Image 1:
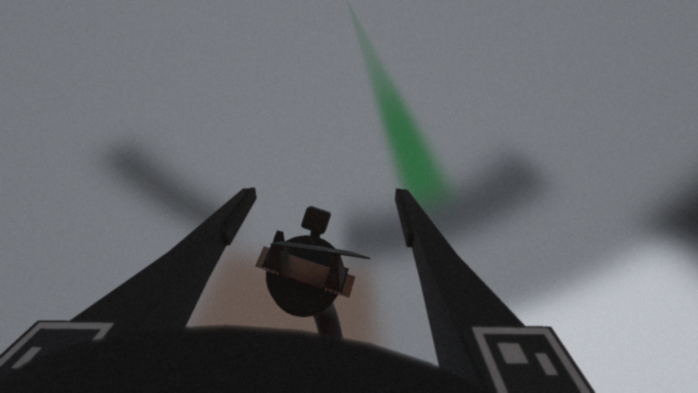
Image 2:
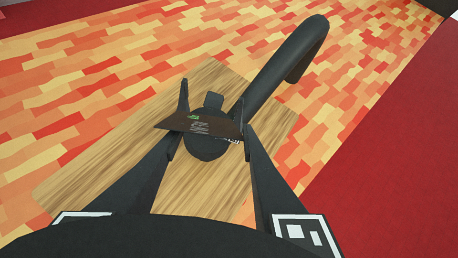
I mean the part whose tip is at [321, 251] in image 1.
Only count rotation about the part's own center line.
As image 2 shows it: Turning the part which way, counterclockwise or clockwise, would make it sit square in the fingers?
Counterclockwise
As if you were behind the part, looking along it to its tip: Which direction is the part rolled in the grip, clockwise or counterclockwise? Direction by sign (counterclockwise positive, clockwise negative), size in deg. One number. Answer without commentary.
-10
